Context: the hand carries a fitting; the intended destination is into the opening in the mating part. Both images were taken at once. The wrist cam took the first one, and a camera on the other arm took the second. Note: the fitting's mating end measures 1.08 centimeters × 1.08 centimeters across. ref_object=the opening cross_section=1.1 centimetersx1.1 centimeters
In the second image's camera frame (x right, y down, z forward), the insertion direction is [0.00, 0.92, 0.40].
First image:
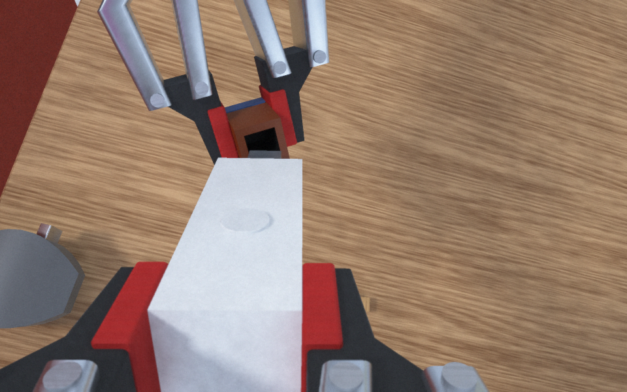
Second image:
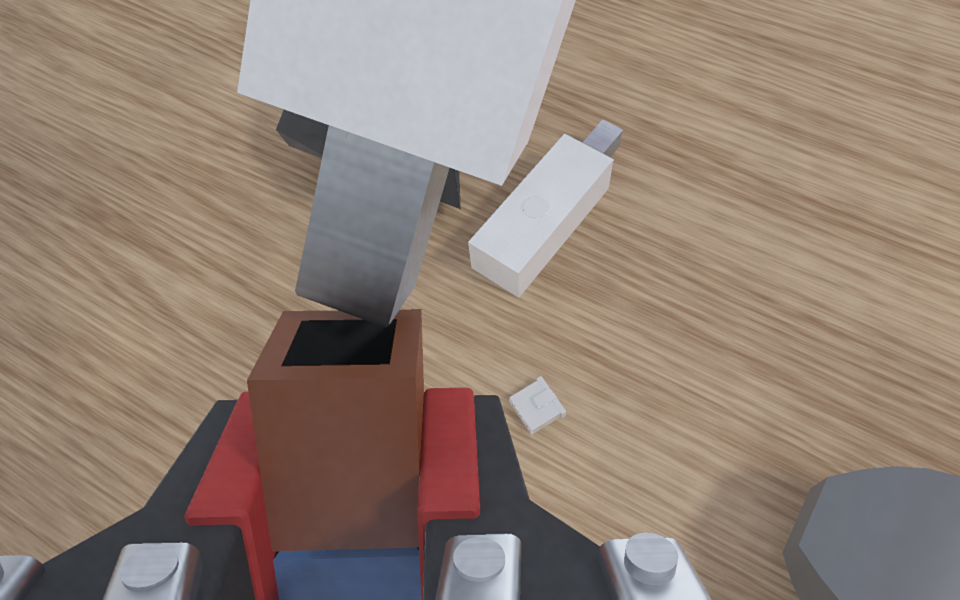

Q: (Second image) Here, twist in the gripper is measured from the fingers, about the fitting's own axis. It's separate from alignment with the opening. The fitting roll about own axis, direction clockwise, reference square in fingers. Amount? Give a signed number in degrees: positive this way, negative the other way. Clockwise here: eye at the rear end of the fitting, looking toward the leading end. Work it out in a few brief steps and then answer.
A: Across its leading end, its midline runs from (315, 278) to (399, 308)
Square in the fingers, that would run from (315, 278) to (399, 308)
So it's rolled about 0°
Answer: 0

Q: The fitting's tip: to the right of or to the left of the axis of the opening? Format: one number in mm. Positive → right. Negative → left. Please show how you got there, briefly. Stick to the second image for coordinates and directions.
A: Leading end at (357, 293), opening at (343, 341)
Gap along the axis ≈ 3.2 mm
Pushed straight in, it lands at (359, 318)
Its miss has a component of 17.8 px right
Scale that way ≈ 9.05 px/mm
Offset = 17.8 / 9.05 = 2.0 mm
Answer: +2.0

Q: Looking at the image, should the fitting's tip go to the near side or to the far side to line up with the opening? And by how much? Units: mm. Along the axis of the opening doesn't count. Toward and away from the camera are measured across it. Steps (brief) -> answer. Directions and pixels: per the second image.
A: The second image: leading end at (357, 293), opening at (343, 341)
The first image: leading end at (266, 164), opening at (263, 146)
Let g be the gap along the axis, d the offset away from the second image's camera, and s the offset to the right in the second image
s ≈ 2.0 mm
In the second image it looks 5.3 mm out along the axis: 0.9 g + 0.44 d - 0.01 s = 5.3
In the first image it looks 5.9 mm out along the axis: 0.39 g + 0.91 d - 0.14 s = 5.9
Solving: g = 3.3 mm, d = 5.4 mm
Answer: near side, 5.4 mm

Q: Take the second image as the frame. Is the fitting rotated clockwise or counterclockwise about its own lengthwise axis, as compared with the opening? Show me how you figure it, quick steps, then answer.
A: Across its leading end, its midline runs from (315, 278) to (399, 308)
Matched to the opening, that would run from (312, 282) to (400, 304)
So it's rolled about 12° clockwise
Answer: clockwise

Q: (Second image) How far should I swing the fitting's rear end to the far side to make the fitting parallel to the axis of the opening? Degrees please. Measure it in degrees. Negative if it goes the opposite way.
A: +6

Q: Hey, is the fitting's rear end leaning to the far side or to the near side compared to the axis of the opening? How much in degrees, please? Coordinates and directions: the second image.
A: near side, 6°

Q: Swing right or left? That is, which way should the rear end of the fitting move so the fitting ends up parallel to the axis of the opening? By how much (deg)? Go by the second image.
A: left, 16°

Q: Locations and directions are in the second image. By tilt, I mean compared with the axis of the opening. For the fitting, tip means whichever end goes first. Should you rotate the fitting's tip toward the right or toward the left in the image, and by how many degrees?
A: Toward the right, 16°
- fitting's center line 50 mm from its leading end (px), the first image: (251, 239)
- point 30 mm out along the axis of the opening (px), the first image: (285, 179)
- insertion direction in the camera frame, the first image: [-0.31, -0.42, 0.85]
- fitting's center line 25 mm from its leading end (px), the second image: (411, 76)
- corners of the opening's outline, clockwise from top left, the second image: (301, 320), (397, 318), (389, 364), (280, 366)
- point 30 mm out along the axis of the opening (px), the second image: (318, 48)
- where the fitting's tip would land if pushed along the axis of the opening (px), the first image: (264, 161)
